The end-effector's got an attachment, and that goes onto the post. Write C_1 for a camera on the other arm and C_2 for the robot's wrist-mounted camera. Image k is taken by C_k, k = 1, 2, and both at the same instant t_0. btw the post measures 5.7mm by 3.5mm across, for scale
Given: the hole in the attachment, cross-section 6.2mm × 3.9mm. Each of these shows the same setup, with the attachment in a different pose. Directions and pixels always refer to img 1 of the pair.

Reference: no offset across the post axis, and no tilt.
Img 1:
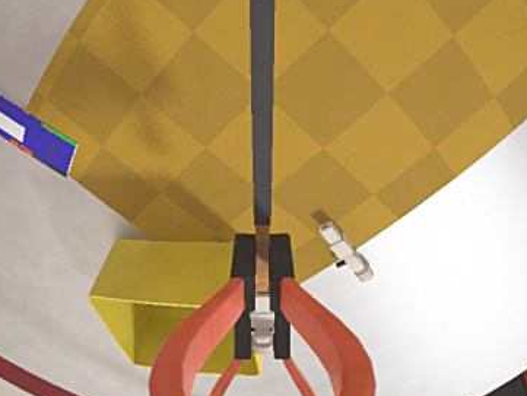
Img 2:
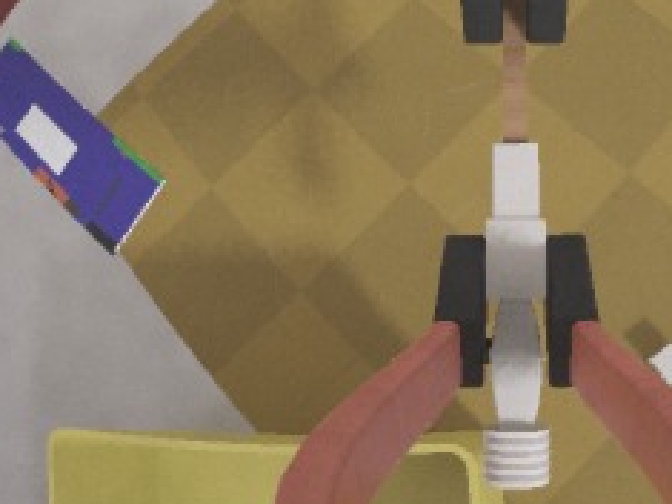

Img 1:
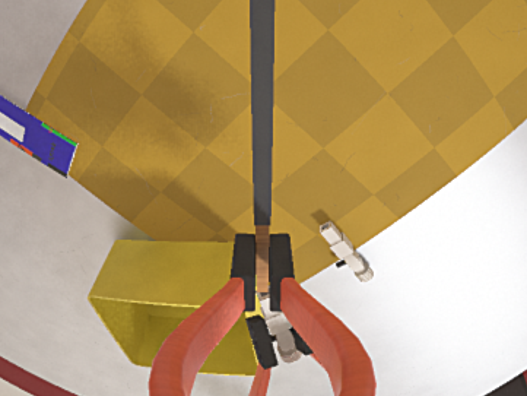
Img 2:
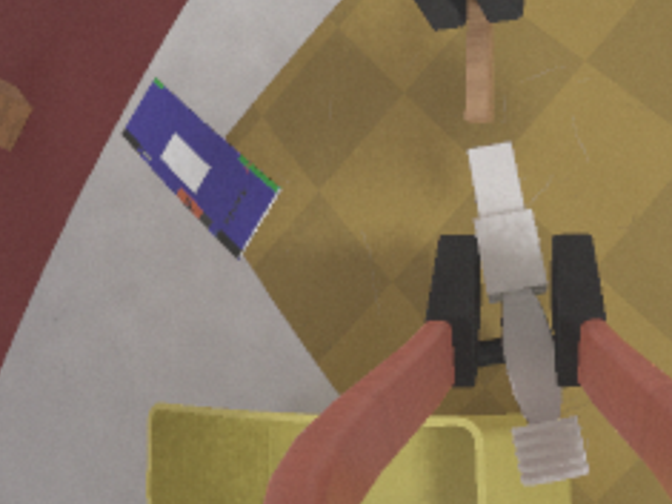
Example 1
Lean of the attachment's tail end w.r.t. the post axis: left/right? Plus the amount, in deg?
13 degrees right
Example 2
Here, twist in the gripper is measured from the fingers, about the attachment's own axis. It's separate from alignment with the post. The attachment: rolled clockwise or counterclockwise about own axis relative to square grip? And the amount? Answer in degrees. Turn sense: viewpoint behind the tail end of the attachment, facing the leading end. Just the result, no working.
1 degree counterclockwise
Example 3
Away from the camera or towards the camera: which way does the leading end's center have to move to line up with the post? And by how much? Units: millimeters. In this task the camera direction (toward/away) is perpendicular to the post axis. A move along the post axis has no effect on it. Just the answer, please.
3 mm towards
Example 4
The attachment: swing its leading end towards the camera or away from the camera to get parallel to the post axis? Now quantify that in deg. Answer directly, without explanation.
6 degrees towards
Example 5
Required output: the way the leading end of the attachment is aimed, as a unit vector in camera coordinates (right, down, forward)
[-0.23, -0.85, -0.47]

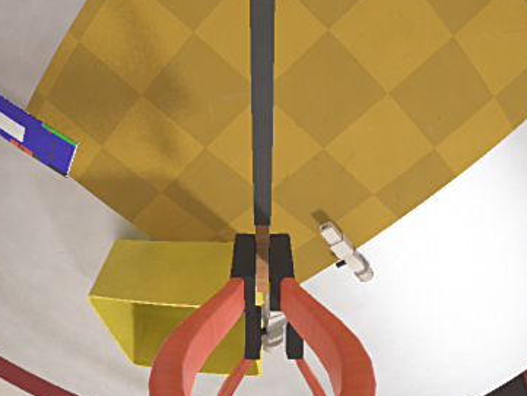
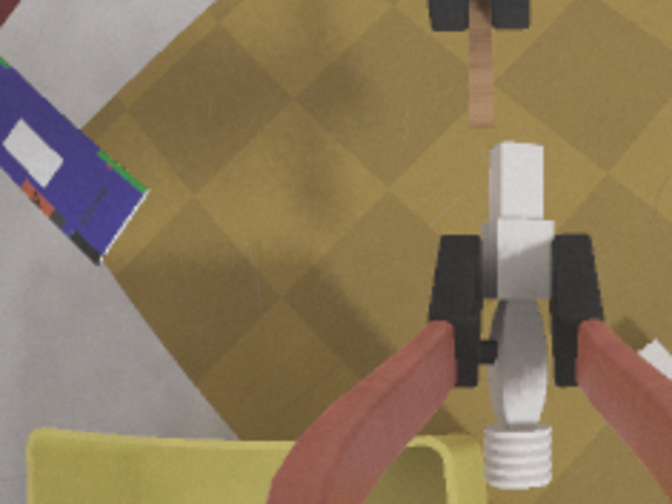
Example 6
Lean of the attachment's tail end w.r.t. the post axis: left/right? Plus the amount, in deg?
1 degree left
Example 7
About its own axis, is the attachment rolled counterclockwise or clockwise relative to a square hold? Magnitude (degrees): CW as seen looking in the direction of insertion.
22 degrees clockwise
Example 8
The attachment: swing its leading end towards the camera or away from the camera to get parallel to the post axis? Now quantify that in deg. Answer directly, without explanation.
3 degrees away
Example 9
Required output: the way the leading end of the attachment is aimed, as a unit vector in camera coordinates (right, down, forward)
[0.02, -0.79, -0.61]
